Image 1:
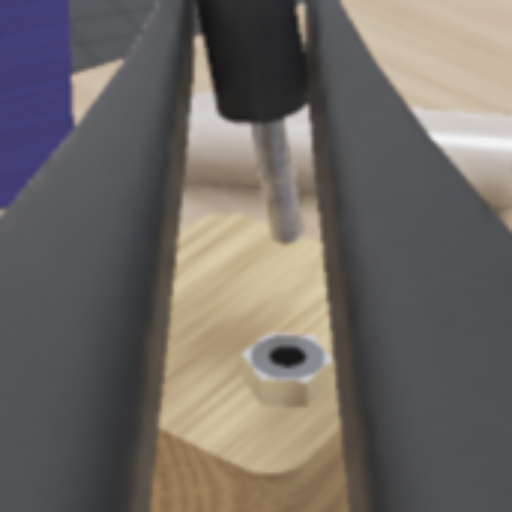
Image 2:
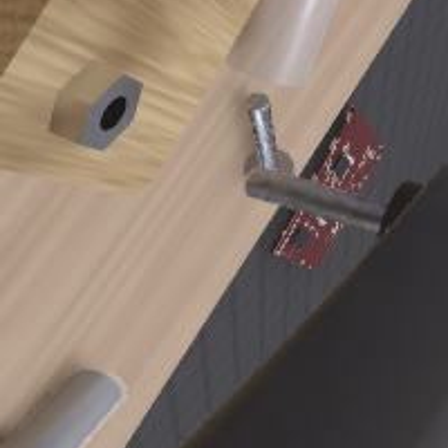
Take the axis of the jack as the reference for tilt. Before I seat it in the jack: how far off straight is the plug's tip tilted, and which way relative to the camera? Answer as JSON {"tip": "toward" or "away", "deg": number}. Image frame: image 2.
{"tip": "away", "deg": 6}
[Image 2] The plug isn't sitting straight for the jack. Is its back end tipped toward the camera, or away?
Toward
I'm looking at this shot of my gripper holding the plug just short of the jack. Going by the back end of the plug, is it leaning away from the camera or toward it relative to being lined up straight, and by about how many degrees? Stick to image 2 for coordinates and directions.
Toward the camera, 6°
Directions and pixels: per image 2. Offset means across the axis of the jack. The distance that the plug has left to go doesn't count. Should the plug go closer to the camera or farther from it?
Farther
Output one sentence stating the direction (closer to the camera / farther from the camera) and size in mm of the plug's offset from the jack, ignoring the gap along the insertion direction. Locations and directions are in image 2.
The plug is 1 mm closer to the camera.
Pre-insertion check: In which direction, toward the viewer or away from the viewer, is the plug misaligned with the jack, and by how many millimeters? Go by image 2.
Toward the viewer, 1 mm
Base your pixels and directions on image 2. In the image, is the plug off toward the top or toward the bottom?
Bottom
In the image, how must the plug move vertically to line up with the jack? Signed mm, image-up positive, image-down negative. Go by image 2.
+1 mm
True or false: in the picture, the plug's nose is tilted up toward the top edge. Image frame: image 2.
False
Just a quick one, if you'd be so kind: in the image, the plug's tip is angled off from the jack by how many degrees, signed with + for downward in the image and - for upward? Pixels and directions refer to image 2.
+7°
